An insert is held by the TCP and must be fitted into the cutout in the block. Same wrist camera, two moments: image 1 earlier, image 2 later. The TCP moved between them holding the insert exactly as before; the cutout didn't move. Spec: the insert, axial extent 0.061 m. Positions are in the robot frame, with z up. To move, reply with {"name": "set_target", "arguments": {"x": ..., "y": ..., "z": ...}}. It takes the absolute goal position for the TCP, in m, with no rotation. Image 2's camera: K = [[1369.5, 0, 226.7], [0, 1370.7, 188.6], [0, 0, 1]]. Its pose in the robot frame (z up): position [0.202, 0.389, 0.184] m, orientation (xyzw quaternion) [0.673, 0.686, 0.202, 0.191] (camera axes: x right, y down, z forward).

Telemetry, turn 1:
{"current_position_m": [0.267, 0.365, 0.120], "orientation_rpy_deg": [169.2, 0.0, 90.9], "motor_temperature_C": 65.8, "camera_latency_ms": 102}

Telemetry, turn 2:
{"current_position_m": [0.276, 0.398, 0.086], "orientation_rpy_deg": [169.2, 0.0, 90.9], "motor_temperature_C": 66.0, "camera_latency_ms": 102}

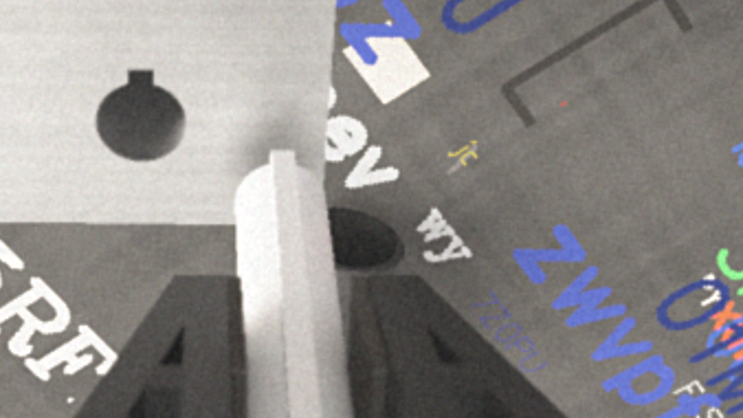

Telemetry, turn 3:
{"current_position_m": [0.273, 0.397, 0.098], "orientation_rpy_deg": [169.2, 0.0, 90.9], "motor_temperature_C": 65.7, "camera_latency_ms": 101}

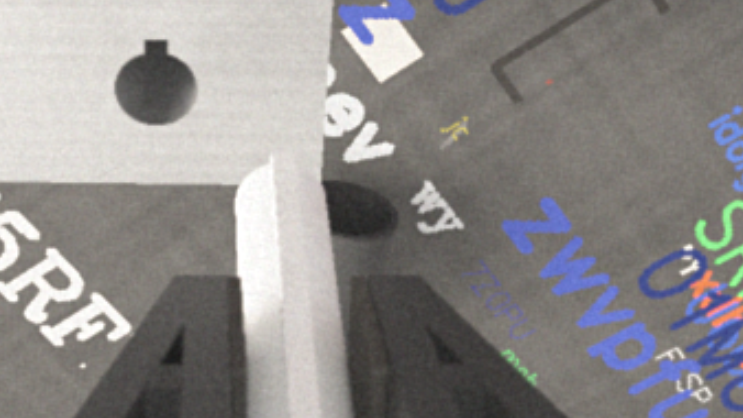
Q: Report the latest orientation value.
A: [169.2, 0.0, 90.9]
